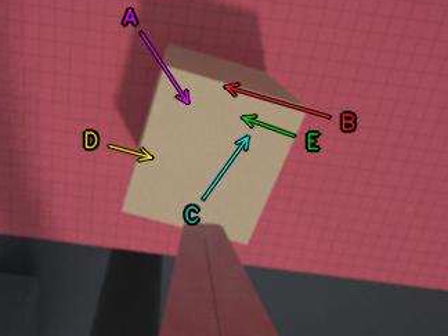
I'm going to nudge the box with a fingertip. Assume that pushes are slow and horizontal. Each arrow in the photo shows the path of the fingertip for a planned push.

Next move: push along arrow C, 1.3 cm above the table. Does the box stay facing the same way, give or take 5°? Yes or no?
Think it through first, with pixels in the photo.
The push goes from (203, 198) to (247, 137).
In the photo, it goes mostly up.
The center of mass is at (203, 133). Projected to the push's height, it's at (200, 117).
The push's line passes right of the center of mass.
Pushing up, right of the center of mass, turns it counterclockwise.
Answer: No
